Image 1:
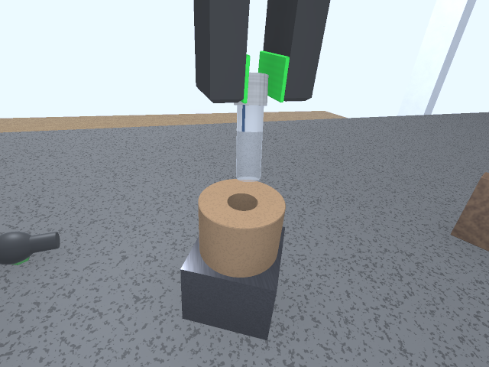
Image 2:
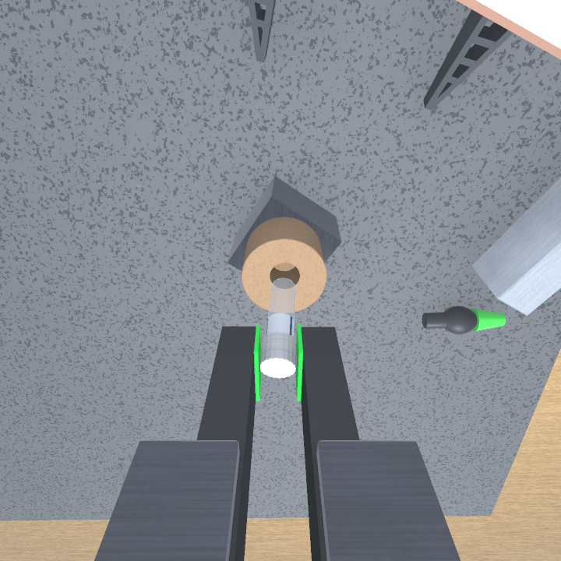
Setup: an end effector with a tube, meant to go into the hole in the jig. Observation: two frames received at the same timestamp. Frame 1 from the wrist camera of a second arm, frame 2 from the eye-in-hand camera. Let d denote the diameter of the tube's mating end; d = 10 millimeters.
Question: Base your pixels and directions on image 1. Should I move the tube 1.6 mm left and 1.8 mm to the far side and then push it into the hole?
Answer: Not yet. Tilt the tube's tail end 3° right and 15° to the near side, pivoting on its tip. Then make that move, and slide it straight in.
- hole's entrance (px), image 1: (242, 201)
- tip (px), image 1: (248, 179)
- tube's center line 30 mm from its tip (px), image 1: (250, 101)
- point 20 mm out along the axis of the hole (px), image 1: (245, 159)
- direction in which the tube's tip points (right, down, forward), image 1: [-0.03, 0.96, 0.26]
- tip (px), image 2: (283, 285)
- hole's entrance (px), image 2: (284, 276)
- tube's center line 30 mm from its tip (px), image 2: (279, 345)
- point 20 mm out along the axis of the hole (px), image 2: (285, 300)
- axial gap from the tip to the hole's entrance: 12.4 mm
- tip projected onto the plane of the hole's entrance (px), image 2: (283, 271)
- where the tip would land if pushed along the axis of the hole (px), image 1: (246, 204)
